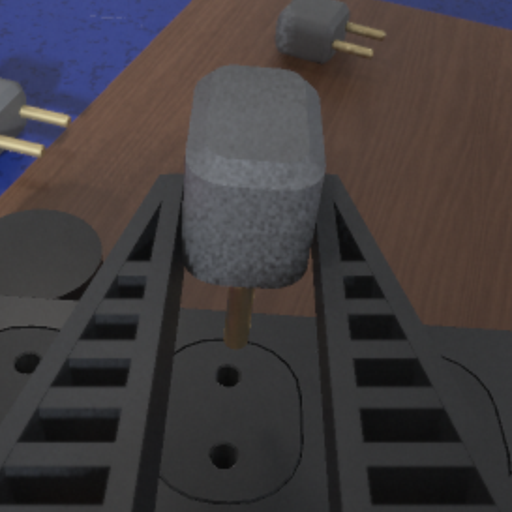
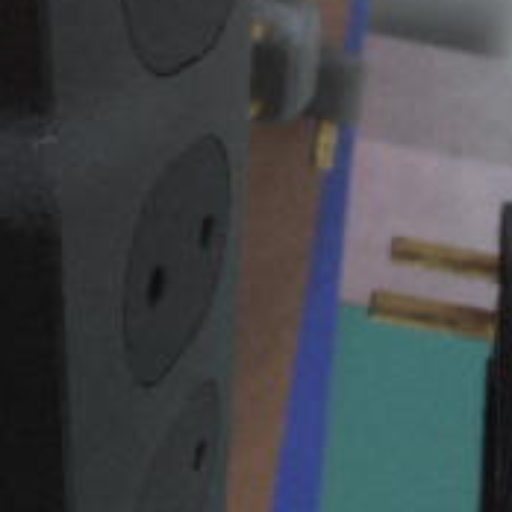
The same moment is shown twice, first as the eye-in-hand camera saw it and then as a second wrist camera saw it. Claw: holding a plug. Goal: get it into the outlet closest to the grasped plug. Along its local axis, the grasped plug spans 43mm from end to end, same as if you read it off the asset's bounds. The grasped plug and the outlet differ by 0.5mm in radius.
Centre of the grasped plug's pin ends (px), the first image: (237, 302)
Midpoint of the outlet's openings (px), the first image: (226, 413)
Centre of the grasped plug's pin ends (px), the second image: (381, 274)
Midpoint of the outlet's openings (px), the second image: (184, 257)
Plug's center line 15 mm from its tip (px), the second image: (483, 293)
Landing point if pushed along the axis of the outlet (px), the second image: (199, 240)
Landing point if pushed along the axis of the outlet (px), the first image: (227, 389)

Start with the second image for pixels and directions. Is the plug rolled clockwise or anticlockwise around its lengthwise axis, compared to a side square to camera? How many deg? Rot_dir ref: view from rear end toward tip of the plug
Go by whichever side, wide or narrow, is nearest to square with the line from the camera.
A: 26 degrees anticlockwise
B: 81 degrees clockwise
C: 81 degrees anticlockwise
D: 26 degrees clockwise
A

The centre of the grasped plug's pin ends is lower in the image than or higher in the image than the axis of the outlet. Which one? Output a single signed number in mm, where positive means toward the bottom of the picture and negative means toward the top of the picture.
-2.7

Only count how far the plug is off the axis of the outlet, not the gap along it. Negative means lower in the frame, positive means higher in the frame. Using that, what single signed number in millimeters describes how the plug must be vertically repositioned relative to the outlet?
-2.7 mm

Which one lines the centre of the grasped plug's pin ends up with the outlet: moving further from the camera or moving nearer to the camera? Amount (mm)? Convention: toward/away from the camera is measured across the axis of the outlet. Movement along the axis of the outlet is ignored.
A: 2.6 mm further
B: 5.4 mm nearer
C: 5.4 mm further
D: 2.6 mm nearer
B

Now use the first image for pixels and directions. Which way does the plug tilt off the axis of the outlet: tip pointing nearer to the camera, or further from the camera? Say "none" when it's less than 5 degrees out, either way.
none
